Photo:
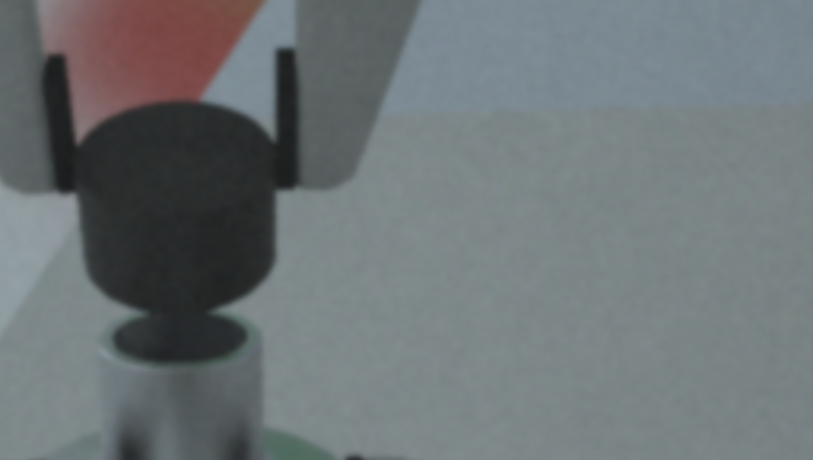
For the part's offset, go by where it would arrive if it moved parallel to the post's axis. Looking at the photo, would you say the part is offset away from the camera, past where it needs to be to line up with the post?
Yes
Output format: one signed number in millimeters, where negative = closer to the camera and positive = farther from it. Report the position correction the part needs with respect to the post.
-5.7
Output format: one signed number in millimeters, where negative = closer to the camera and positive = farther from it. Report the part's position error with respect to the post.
5.7
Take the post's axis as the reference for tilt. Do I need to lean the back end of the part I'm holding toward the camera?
No.
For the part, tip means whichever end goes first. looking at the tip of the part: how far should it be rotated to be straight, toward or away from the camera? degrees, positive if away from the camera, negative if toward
-19°
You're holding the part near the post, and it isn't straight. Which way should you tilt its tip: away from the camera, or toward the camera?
toward
